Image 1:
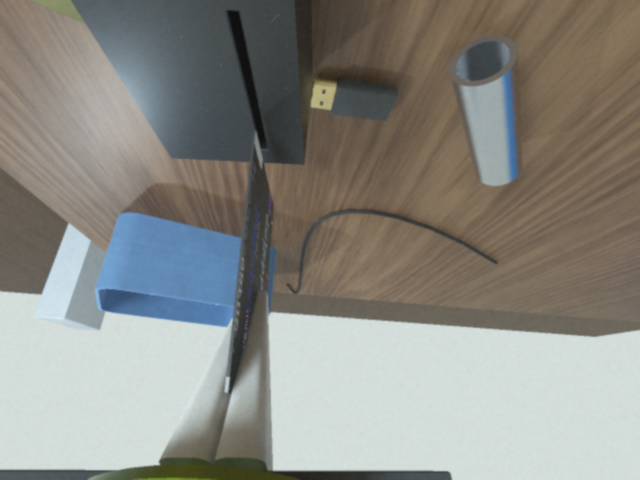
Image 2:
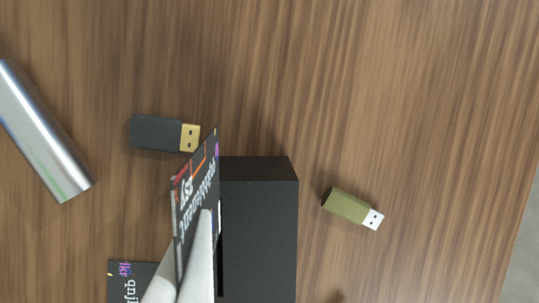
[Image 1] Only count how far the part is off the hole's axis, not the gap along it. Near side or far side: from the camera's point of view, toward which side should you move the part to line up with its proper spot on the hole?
Near side
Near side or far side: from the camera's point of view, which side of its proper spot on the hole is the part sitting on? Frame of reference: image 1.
Far side
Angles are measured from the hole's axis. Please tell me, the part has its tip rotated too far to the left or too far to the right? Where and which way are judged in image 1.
Too far to the left.
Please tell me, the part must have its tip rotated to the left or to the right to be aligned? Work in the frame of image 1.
To the right.
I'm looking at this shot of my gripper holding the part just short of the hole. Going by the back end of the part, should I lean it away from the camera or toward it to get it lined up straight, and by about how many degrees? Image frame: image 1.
Away from the camera, 2°
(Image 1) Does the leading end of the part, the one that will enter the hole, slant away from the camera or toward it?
away
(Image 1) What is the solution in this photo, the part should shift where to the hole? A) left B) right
A
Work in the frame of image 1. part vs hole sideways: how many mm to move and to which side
9.0 mm, left
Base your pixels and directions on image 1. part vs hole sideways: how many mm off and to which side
9.0 mm, right
